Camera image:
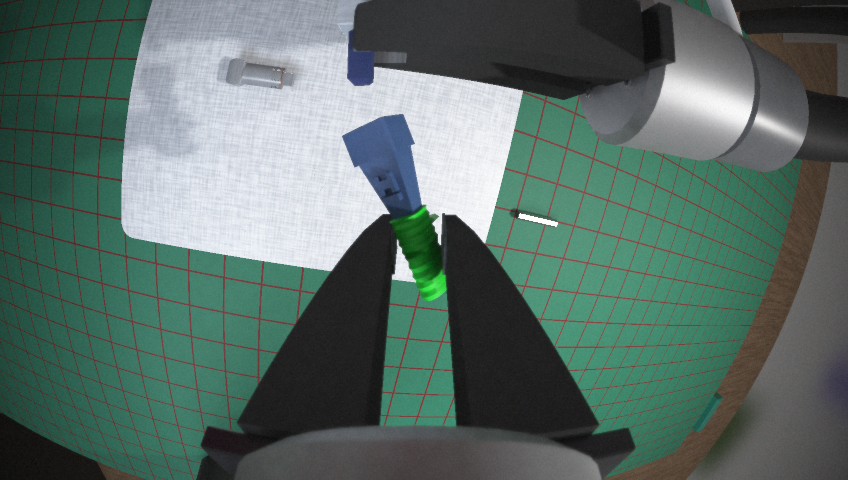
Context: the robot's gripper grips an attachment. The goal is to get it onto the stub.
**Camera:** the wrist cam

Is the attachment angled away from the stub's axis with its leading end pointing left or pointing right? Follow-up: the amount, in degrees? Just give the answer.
21 deg left
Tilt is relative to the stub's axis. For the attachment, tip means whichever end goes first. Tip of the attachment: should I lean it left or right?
Right.
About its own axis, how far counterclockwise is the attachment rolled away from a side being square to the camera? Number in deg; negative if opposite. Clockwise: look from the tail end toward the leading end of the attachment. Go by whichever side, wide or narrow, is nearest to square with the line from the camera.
28
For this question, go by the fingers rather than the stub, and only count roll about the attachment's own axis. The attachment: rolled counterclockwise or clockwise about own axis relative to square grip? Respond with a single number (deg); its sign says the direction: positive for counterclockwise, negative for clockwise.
23
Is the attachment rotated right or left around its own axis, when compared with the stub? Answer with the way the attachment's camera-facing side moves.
Left
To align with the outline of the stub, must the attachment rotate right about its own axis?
Yes
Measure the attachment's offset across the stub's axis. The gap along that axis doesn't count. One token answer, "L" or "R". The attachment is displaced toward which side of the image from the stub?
R
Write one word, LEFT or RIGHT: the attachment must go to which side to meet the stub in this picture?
LEFT
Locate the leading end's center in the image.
(373, 124)
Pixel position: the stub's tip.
(360, 84)
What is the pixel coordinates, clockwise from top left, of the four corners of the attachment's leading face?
(340, 136), (382, 116), (404, 113), (365, 130)
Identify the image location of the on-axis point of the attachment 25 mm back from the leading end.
(397, 185)
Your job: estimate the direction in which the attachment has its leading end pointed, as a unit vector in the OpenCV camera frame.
[-0.36, -0.90, -0.24]
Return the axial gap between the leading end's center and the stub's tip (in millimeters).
15
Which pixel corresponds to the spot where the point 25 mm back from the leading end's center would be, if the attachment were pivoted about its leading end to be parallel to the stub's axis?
(373, 190)
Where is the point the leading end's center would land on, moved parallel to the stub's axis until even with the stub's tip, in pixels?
(373, 84)
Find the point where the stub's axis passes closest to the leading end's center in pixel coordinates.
(360, 124)
